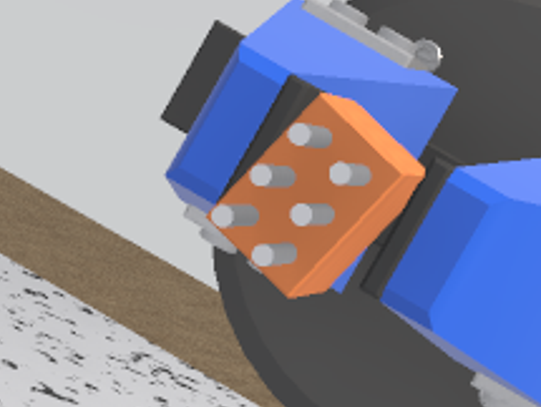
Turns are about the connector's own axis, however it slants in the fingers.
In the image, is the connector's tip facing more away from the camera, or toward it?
Toward
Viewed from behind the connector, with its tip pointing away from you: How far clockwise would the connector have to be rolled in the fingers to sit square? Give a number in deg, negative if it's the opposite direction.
14.1
